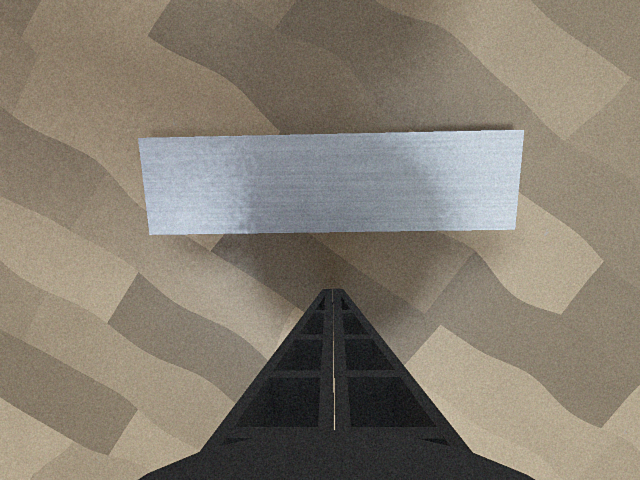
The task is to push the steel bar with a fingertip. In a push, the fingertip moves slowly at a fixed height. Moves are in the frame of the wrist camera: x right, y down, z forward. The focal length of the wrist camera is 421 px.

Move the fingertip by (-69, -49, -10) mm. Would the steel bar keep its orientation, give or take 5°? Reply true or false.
false

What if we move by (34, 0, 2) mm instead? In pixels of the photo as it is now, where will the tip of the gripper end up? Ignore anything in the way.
(414, 293)
